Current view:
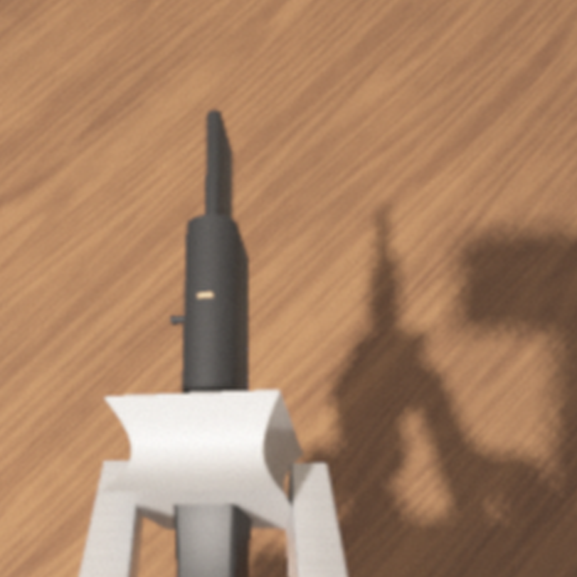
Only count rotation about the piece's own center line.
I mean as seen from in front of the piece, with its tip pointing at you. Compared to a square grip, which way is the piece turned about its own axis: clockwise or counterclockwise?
Clockwise
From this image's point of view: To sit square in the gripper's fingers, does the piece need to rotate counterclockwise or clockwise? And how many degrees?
Clockwise, 10°
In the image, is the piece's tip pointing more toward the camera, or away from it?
Away
